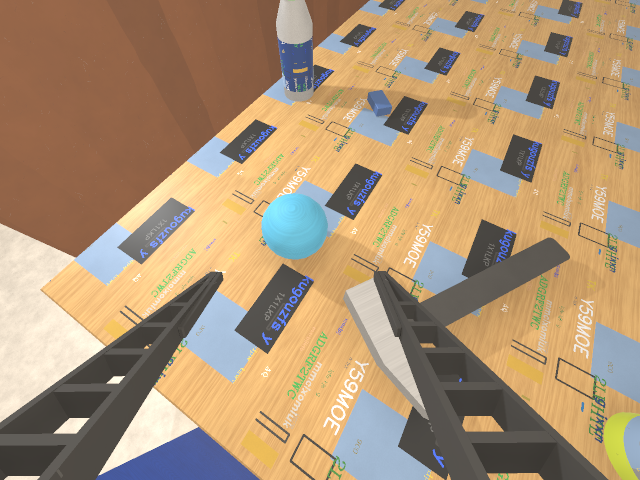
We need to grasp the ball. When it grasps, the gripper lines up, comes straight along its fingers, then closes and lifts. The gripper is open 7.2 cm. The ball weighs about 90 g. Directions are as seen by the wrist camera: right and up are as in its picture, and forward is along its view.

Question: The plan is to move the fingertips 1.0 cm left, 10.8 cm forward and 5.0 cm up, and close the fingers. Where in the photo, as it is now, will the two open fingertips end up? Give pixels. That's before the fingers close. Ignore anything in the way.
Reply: (257, 203) and (336, 203)

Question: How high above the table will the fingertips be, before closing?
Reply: 6.4 cm

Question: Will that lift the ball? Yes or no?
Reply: No

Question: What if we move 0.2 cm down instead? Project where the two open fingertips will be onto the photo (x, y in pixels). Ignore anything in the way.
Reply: (223, 280) and (373, 280)

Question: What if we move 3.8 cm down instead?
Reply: (223, 355) and (373, 354)

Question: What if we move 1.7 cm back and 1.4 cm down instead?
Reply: (207, 315) and (382, 314)

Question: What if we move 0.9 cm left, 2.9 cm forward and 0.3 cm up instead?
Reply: (227, 263) and (348, 263)
